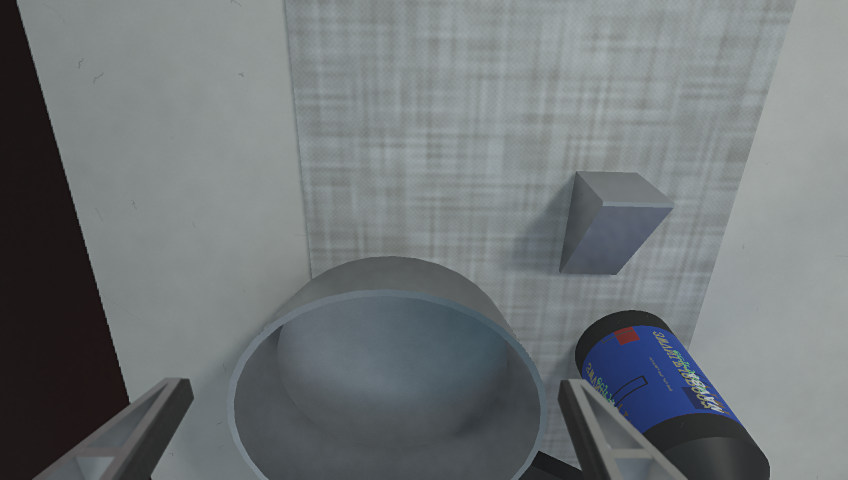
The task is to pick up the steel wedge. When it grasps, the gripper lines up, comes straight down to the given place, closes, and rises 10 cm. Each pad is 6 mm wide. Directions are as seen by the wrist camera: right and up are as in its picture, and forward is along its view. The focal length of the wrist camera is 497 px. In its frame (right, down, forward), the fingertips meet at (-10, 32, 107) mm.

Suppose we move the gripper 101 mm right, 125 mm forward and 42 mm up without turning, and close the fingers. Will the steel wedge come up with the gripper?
Yes

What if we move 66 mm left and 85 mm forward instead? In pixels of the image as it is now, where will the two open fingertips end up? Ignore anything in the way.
(124, 322) and (329, 323)

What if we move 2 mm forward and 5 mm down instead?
(197, 405) and (555, 406)

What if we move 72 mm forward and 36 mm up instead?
(285, 227) and (504, 228)
